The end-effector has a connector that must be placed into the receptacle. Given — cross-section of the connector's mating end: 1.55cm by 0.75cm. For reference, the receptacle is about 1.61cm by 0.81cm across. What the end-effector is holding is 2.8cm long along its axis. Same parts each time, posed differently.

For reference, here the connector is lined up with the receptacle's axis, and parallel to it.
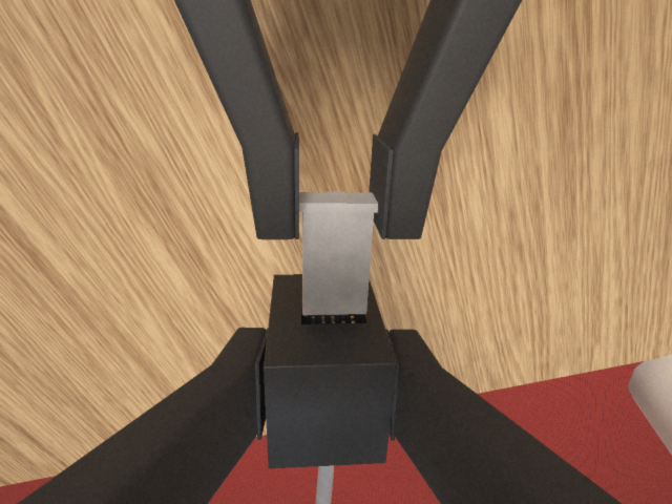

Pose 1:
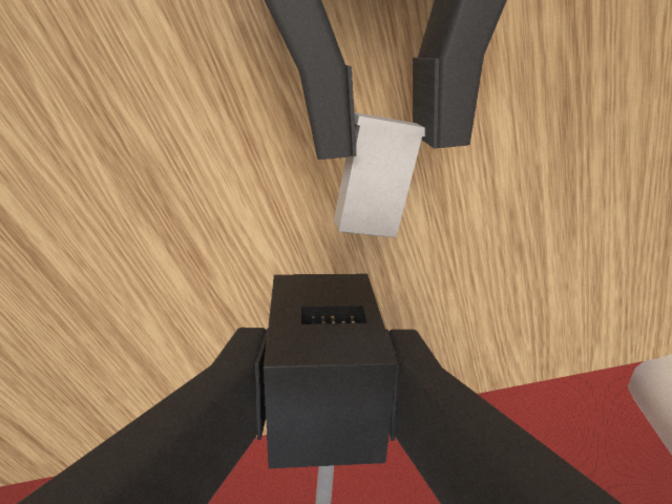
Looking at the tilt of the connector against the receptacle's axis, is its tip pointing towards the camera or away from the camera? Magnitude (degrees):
2° towards

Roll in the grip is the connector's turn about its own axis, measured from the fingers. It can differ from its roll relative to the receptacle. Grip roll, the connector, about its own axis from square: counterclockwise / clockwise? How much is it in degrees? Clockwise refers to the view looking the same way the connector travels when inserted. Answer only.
6° counterclockwise

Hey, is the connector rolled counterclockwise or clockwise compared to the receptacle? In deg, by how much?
6° counterclockwise
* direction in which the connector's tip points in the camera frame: [-0.18, 0.91, 0.38]

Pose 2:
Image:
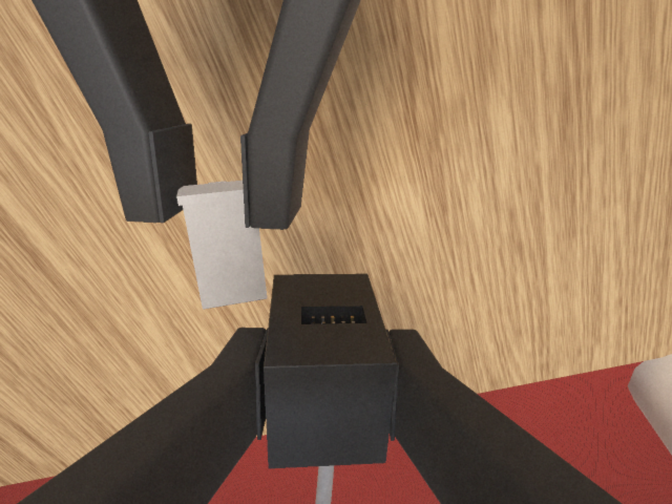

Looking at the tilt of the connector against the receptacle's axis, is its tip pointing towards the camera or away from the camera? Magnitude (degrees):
0°

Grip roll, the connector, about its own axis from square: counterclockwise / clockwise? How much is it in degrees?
20° counterclockwise

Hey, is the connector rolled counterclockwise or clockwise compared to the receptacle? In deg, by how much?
10° counterclockwise
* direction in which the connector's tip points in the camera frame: [0.03, 0.91, 0.42]

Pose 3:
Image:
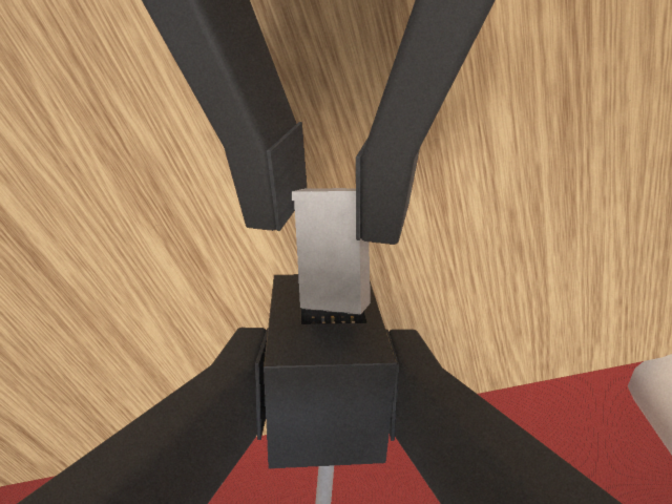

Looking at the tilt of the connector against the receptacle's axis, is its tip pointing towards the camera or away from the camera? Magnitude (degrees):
12° towards

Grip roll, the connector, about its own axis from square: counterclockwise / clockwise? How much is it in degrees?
6° clockwise

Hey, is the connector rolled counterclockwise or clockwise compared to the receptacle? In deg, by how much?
25° clockwise
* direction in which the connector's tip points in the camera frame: [0.04, 0.98, 0.22]

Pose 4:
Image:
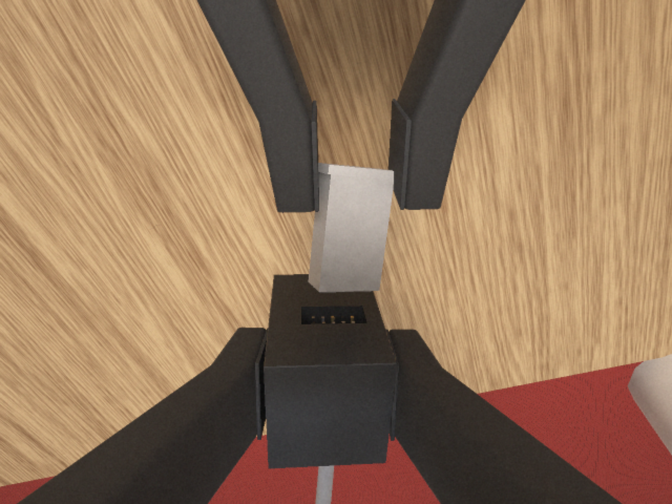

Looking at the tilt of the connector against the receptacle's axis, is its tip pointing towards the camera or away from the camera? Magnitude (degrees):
12° towards

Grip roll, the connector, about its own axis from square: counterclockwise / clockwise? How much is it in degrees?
21° counterclockwise

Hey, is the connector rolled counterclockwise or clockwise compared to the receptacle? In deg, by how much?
17° counterclockwise
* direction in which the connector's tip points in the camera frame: [-0.11, 0.97, 0.22]

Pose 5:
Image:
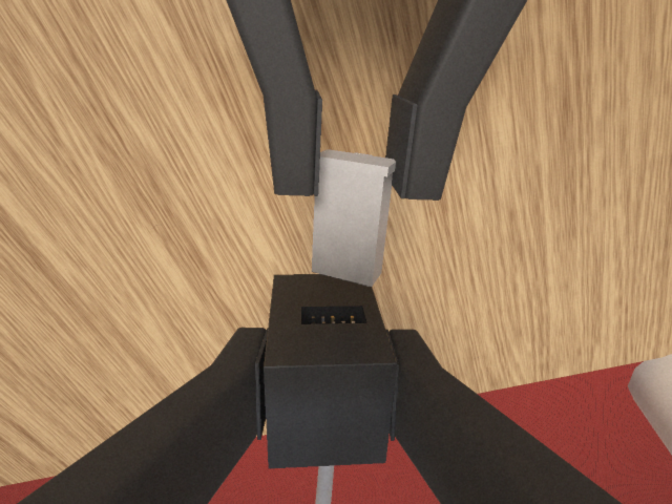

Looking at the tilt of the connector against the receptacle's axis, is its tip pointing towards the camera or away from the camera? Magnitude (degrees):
1° away

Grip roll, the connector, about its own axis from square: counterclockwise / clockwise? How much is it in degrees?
27° clockwise

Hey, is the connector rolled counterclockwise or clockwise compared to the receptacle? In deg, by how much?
27° clockwise
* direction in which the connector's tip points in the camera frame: [-0.06, 0.90, 0.42]

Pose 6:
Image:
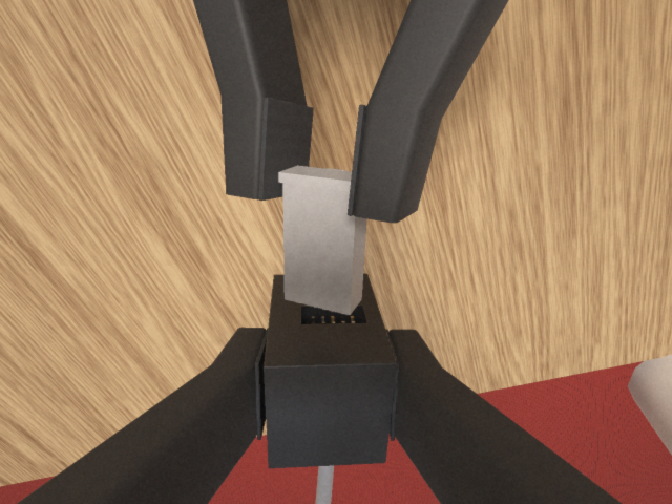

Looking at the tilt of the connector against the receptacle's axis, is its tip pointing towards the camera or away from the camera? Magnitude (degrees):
2° towards

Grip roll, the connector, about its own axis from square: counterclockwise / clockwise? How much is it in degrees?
0°

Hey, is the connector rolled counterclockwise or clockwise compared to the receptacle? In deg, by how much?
27° clockwise
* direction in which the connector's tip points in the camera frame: [-0.04, 0.92, 0.38]
